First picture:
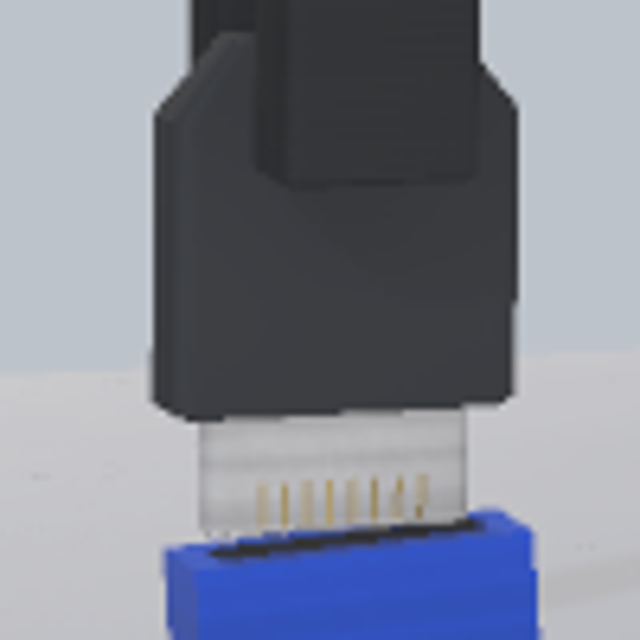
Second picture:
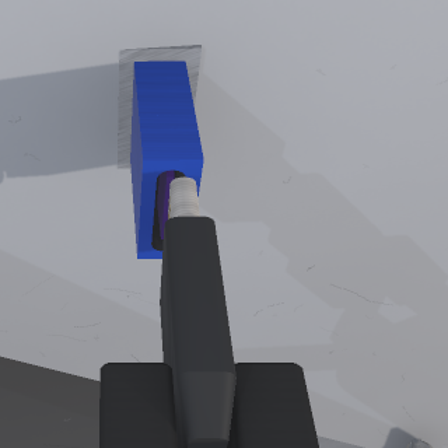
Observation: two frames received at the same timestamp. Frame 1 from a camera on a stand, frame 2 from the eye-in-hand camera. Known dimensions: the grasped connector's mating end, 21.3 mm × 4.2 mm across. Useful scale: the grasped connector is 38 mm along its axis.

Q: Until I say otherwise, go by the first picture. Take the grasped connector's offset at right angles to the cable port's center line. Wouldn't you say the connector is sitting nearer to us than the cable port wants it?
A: No
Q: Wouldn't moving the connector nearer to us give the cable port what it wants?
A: Yes
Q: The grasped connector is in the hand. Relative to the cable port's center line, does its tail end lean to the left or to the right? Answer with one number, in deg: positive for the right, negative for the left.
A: 4
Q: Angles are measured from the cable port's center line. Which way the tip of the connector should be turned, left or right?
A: It should be turned to the right.
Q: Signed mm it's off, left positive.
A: 1 mm
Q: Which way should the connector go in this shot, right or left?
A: It should go right.
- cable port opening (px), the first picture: (348,539)
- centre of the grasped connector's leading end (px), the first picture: (332,524)
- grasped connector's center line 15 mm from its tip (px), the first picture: (335,332)
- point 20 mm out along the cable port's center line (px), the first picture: (333,282)
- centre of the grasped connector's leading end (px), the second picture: (180,214)
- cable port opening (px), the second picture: (167,213)
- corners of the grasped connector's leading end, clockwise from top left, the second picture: (170,176), (196,176), (188,248), (165,248)
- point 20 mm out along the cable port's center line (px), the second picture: (180,319)
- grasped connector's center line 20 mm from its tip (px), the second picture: (190,326)
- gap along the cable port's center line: 1 mm
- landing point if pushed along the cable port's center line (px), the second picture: (179,210)
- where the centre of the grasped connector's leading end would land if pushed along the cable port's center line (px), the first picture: (333,535)
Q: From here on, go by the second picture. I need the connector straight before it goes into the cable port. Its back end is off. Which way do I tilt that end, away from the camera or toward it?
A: Toward the camera.
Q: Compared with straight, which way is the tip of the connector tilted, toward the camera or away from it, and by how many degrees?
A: Toward the camera, 4°
